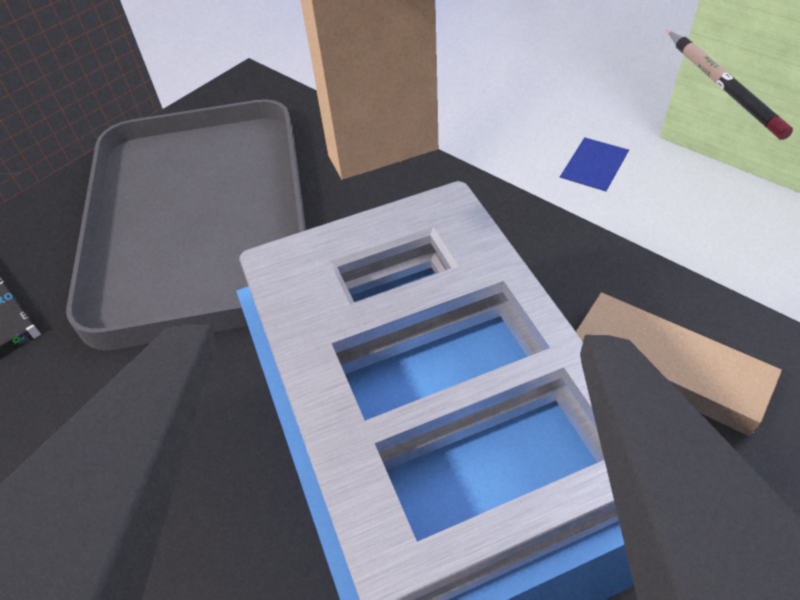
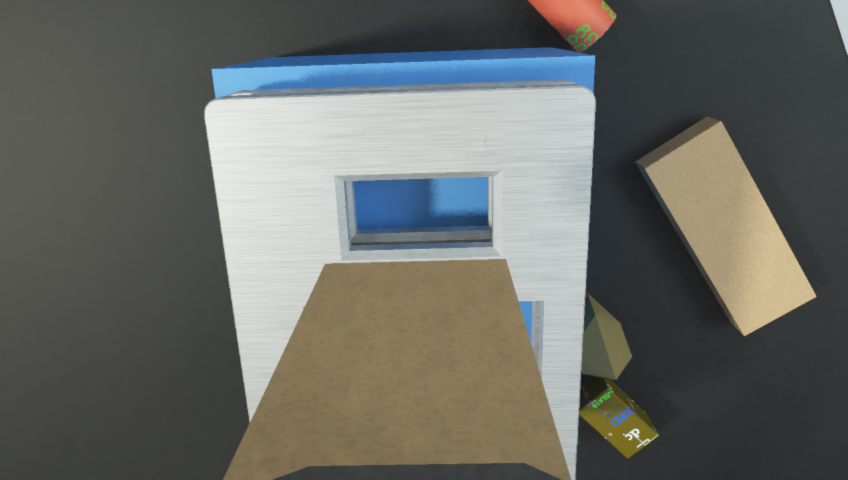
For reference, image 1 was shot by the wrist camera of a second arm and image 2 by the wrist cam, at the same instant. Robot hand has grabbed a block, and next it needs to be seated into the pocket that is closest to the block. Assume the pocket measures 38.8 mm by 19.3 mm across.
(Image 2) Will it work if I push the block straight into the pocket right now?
Yes. It's lined up and straight, so guide it straight in.
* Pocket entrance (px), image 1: (393, 263)
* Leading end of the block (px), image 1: (383, 152)
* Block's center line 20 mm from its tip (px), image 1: (377, 97)
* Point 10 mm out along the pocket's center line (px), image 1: (391, 245)
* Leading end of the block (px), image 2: (416, 293)
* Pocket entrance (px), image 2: (419, 216)
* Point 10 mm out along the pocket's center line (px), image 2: (418, 228)
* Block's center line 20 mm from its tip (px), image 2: (412, 347)
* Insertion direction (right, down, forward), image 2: [0.02, -0.33, 0.95]
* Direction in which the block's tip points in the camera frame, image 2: [0.02, -0.33, 0.95]
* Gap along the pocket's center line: 50.9 mm
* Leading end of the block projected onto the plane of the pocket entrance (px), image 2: (422, 213)
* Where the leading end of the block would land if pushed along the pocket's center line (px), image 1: (394, 261)
